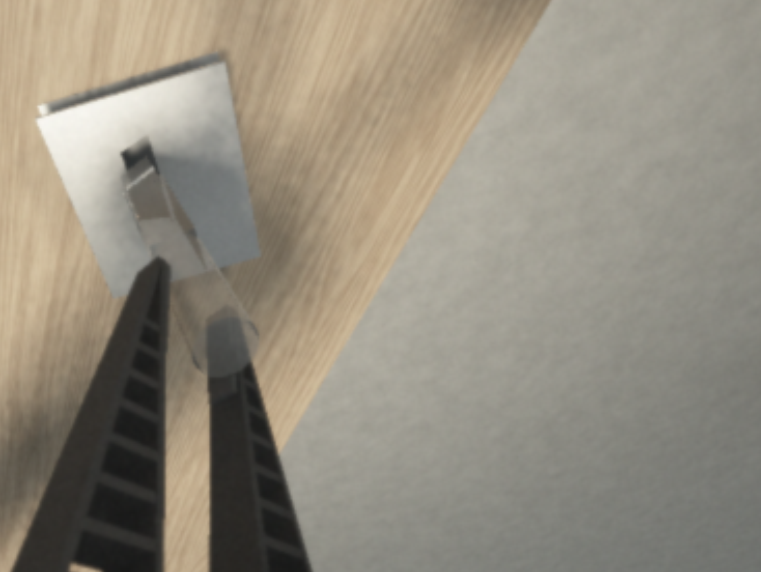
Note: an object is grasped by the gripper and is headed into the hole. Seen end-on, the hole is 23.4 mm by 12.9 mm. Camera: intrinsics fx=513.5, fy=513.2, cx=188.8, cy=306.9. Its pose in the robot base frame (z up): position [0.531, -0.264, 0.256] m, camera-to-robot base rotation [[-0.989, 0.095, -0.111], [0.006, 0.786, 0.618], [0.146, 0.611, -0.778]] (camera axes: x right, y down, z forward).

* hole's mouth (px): (140, 165)
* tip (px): (139, 185)
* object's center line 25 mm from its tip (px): (156, 216)
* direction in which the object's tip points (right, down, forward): [-0.32, -0.64, 0.70]
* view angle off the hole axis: 23 degrees
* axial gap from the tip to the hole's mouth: 4 mm
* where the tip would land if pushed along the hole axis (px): (139, 180)
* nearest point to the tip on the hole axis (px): (141, 169)
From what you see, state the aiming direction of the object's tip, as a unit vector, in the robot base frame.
[0.17, -0.07, -0.98]
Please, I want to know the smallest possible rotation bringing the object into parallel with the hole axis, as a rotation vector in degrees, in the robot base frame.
[4, 10, 0]
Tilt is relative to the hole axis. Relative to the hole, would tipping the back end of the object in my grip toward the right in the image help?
No
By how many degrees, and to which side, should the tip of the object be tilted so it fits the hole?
10° to the right
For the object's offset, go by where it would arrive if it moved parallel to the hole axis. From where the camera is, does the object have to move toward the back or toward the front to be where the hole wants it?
front
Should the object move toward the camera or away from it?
toward
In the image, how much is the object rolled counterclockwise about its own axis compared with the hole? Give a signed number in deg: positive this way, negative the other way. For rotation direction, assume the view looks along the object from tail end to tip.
1
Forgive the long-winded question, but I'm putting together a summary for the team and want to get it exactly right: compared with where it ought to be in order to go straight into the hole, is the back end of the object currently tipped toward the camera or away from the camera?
Away
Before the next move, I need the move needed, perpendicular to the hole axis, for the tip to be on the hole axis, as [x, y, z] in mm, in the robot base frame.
[-1.2, -6.7, 0.0]
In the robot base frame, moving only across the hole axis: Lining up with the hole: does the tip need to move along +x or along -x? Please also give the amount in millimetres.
1 mm -x
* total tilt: 11 degrees
